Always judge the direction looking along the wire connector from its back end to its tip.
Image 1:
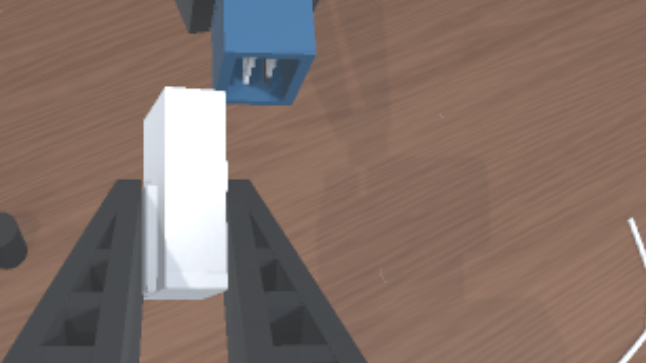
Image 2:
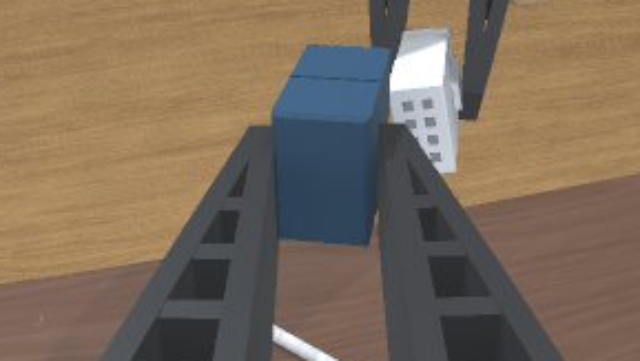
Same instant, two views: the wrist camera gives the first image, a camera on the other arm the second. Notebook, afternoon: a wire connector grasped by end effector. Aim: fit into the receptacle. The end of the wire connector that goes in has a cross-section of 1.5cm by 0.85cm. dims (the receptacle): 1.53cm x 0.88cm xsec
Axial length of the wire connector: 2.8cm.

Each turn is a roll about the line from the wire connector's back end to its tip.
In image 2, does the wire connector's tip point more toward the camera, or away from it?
toward
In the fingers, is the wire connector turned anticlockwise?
no
